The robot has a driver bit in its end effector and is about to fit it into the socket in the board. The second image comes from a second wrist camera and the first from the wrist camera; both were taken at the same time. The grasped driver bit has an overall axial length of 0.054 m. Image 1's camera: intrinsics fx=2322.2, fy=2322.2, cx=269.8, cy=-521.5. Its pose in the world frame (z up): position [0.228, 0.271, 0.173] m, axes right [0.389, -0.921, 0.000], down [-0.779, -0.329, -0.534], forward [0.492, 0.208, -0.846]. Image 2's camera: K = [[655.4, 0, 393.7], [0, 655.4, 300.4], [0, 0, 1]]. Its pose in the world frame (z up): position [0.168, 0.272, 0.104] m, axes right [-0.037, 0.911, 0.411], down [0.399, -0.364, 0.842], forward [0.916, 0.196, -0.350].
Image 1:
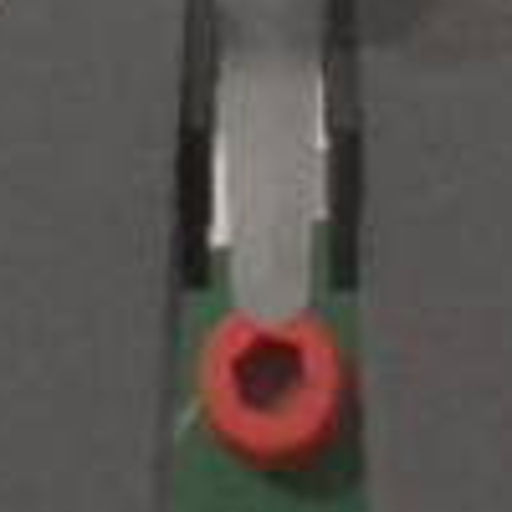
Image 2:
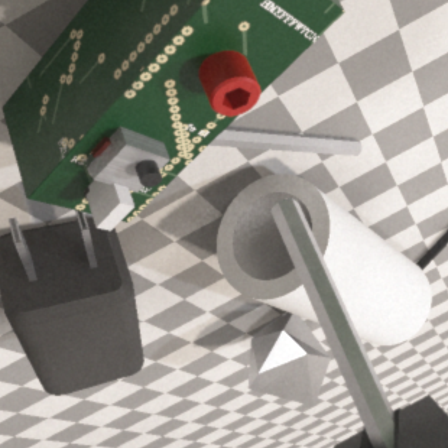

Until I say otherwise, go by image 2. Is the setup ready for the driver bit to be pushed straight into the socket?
No. Twist the driver bit 14° anticlockwise, as seen from its back end. Then push it straight in.
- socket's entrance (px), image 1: (269, 374)
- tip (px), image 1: (270, 284)
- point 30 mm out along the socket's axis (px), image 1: (269, 245)
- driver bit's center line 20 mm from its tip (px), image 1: (270, 174)
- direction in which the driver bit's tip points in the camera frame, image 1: [0.00, 0.53, 0.85]
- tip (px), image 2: (284, 205)
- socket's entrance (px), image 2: (236, 98)
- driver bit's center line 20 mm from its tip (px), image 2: (334, 318)
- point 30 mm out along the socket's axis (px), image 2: (303, 248)
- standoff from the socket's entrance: 22 mm
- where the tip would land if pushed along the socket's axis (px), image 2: (236, 99)
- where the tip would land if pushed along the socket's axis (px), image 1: (270, 373)

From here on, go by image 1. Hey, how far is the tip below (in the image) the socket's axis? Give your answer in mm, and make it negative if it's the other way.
0
